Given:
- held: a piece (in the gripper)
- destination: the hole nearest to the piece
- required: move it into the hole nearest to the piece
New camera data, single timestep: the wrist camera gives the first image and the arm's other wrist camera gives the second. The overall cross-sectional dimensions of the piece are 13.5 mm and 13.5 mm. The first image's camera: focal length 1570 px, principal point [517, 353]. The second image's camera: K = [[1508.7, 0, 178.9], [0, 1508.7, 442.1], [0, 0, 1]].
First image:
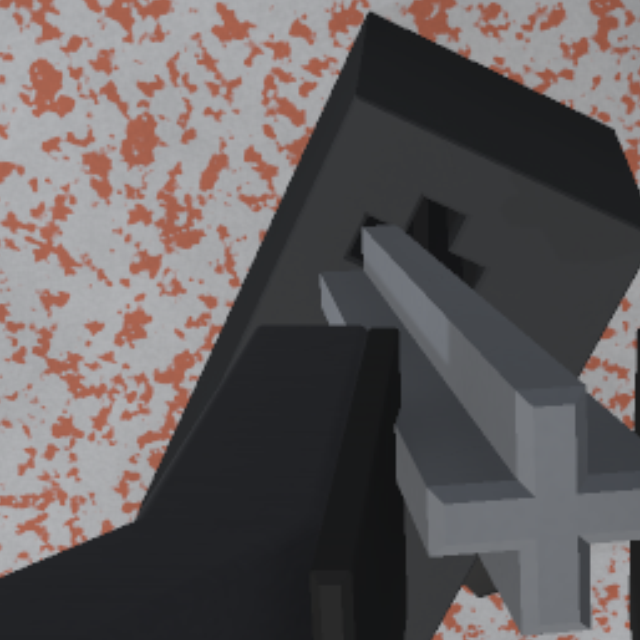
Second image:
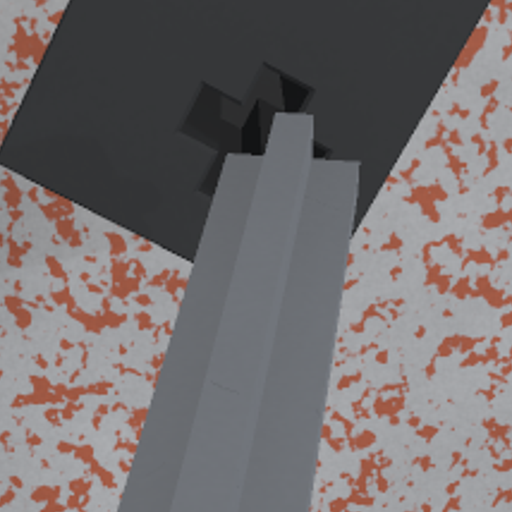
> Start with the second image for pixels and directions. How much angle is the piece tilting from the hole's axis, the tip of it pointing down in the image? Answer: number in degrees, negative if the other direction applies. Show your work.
Tip at [293, 171]
50 mm back along its center line: [225, 470]
If it were straight, that would be at [316, 337]
The difference has a component of 143.4 px down in the image
At about 12.33 px/mm, that's 143.4 / 12.33 = 11.6 mm
Its tail end leans asin(11.6 / 50) = 13° that way, so its tip points up in the image
Answer: -13

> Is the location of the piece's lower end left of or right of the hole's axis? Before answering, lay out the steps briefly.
Tip at [293, 171], hole at [253, 142]
Gap along the axis ≈ 9.1 mm
Pushed straight in, it lands at [290, 150]
Its miss has a component of 37.3 px right
Scale that way ≈ 9.23 px/mm
Offset = 37.3 / 9.23 = 4.0 mm
Answer: Right

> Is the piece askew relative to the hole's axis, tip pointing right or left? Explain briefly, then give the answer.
Tip at [293, 171]
50 mm back along its center line: [225, 470]
If it were straight, that would be at [316, 337]
The difference has a component of 87.1 px left
At about 13.36 px/mm, that's 87.1 / 13.36 = 6.5 mm
Its tail end leans asin(6.5 / 50) = 7° that way, so its tip points right
Answer: Right

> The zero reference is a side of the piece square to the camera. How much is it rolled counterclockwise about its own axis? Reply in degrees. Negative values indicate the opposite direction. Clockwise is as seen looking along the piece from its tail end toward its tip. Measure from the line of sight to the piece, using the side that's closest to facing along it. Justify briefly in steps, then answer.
Across its tip, its midline runs from [235, 167] to [351, 174]
Square to the camera, that would run from [236, 158] to [349, 183]
So it's rolled about 10° counterclockwise
Answer: +10

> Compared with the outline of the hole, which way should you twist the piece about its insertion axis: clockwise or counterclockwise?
Twist it clockwise.

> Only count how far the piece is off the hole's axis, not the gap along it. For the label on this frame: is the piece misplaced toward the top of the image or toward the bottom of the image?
Bottom
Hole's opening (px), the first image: [417, 263]
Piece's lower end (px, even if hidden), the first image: [380, 285]
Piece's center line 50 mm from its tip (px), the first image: [440, 363]
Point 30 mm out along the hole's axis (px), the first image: [416, 367]
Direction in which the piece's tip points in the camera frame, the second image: [0.16, -0.60, 0.78]
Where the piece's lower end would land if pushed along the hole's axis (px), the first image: [382, 257]

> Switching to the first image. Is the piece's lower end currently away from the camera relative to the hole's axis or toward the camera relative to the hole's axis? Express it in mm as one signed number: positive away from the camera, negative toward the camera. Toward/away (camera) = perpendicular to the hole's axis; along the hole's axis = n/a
-0.5
